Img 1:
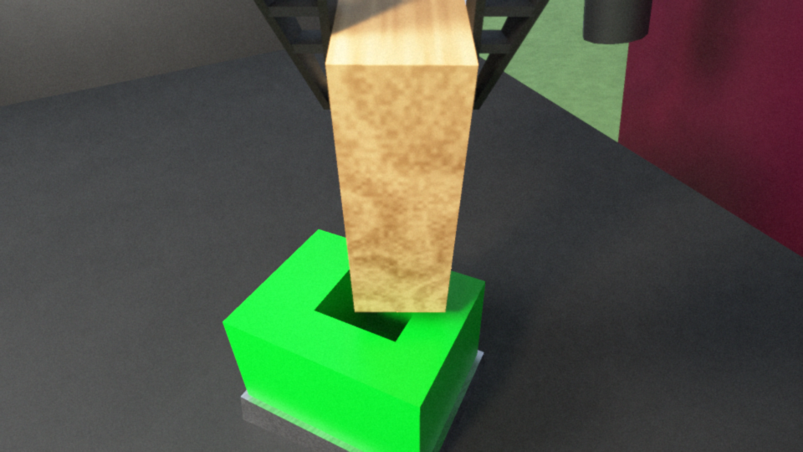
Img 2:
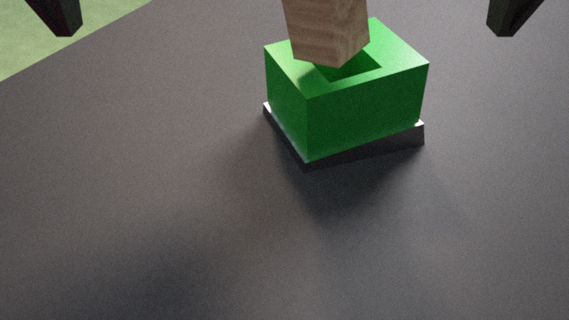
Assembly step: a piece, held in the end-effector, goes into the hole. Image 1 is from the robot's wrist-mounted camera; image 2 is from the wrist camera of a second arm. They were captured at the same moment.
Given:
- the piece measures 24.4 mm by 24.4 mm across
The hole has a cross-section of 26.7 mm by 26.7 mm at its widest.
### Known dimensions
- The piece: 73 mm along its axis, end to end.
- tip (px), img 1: (400, 275)
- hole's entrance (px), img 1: (376, 294)
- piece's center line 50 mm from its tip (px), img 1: (401, 133)
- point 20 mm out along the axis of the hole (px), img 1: (372, 242)
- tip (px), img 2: (331, 50)
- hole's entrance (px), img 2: (342, 60)
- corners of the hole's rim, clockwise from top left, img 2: (303, 53), (353, 40), (382, 67), (329, 83)
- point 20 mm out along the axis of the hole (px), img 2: (343, 20)
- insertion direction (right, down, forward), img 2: [0.04, 0.73, 0.69]
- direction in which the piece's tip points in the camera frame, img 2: [0.20, 0.78, 0.60]
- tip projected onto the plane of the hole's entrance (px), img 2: (331, 66)
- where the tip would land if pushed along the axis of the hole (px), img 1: (400, 296)
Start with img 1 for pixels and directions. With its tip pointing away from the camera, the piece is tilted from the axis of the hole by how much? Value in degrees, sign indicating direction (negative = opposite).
11
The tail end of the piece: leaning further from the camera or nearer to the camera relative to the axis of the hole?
nearer
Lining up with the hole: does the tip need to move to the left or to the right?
left
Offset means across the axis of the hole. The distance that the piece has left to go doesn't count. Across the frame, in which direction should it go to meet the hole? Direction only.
left
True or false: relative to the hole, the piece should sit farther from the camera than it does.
True
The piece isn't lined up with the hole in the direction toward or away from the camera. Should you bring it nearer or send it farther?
Farther
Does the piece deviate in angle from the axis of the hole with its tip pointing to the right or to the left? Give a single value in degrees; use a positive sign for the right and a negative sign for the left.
-1
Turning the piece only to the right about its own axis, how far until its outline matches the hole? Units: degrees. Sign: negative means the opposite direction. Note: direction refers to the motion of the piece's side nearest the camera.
-27
